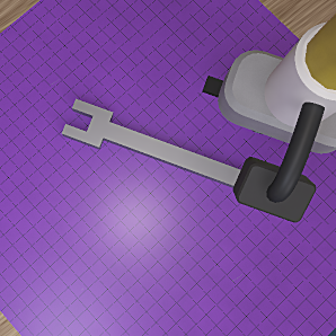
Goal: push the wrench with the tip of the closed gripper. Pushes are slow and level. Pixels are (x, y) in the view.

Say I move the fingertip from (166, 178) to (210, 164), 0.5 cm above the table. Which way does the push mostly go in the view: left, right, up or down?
right

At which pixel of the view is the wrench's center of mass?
(157, 150)

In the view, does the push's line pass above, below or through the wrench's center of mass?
Below it

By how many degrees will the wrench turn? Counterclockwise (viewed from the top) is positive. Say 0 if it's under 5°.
8
